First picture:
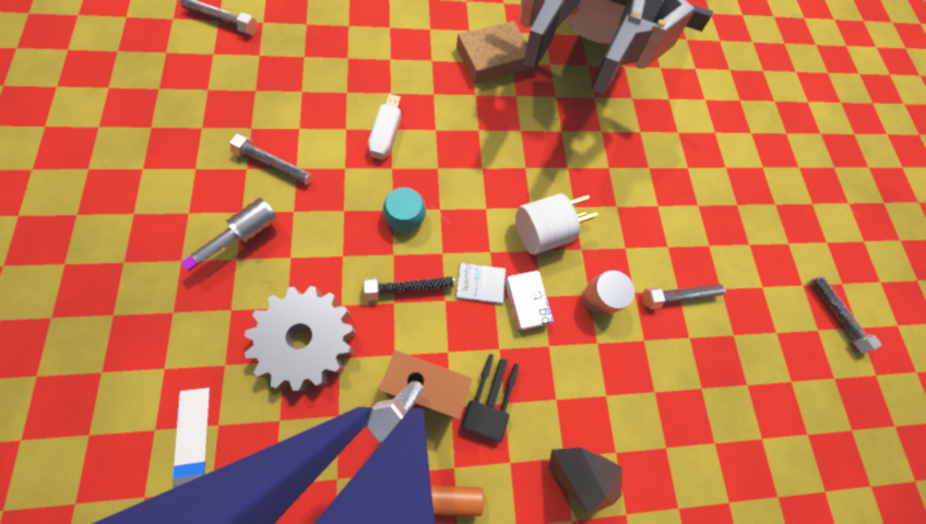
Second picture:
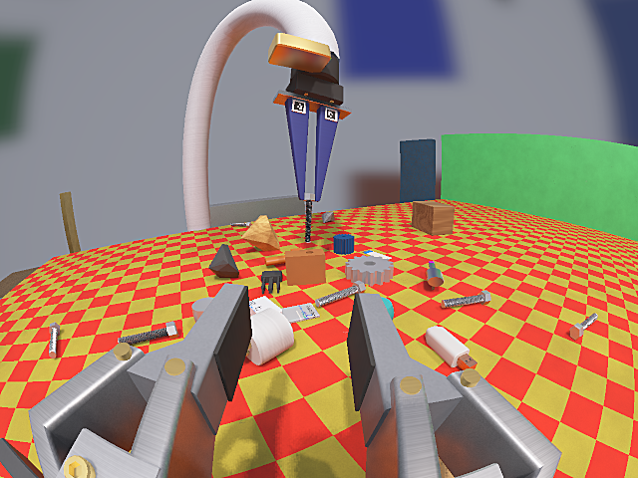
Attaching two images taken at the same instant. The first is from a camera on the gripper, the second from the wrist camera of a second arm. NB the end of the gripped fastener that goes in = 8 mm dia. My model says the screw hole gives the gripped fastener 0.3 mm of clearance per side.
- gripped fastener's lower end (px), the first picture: [414, 389]
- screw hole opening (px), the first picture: [415, 380]
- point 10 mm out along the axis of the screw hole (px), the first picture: [415, 380]
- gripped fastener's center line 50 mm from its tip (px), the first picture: [388, 419]
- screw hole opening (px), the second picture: [309, 252]
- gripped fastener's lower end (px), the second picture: [307, 242]
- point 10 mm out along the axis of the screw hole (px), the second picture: [309, 243]
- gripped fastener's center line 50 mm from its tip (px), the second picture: [309, 198]
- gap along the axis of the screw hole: 10 mm
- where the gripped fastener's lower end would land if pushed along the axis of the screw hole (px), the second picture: [308, 251]
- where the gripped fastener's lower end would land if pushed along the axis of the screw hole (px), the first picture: [415, 389]

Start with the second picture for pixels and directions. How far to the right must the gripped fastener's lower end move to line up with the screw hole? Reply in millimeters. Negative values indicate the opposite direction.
+2

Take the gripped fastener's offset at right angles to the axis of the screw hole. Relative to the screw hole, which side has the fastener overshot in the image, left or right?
Left

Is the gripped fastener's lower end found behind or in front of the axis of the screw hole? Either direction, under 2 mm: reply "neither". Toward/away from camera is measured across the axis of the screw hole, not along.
behind

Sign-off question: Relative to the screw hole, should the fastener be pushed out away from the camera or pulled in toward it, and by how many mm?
In toward the camera, 4 mm

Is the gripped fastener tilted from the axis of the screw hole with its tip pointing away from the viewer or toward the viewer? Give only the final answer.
toward

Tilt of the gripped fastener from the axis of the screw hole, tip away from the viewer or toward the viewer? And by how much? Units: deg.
toward, 16 degrees

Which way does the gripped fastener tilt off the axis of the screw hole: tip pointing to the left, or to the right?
left

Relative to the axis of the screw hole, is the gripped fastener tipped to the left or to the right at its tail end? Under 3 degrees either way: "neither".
right

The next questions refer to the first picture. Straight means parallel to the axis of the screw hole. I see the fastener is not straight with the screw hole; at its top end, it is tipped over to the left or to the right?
It is tipped to the left.

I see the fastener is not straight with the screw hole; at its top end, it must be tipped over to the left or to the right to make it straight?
It must be tipped to the right.
